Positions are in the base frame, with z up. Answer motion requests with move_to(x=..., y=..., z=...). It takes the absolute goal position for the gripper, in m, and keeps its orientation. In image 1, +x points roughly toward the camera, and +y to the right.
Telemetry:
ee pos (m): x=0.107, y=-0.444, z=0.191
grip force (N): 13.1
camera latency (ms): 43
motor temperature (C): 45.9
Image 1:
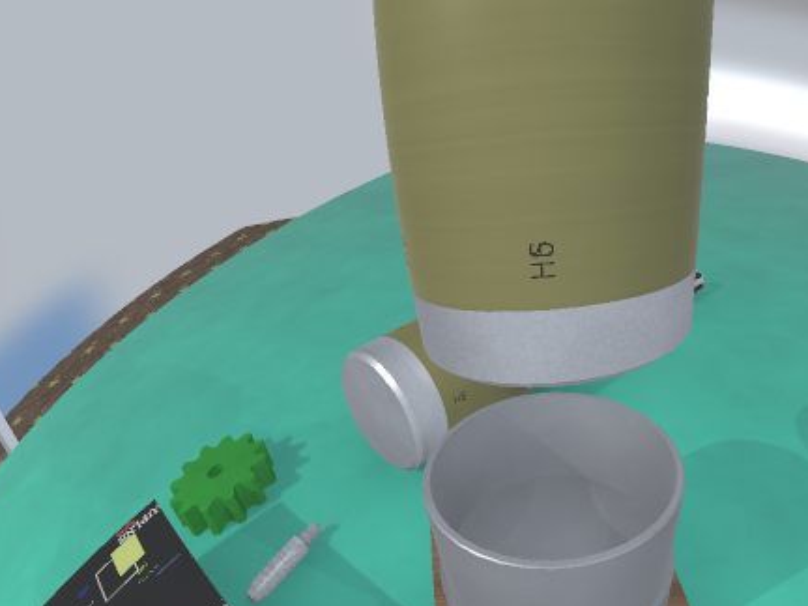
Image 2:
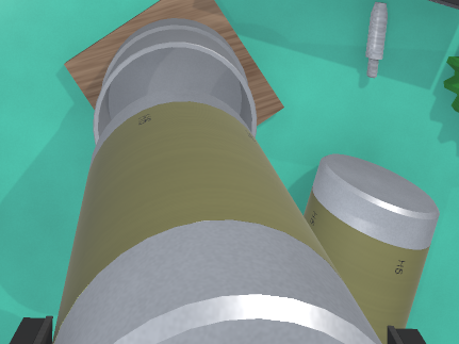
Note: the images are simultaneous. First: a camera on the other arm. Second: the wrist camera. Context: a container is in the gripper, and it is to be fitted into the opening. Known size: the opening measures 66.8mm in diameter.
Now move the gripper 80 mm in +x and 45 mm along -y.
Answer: move_to(x=0.187, y=-0.489, z=0.191)
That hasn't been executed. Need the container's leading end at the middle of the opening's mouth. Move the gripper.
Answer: move_to(x=0.110, y=-0.445, z=0.151)
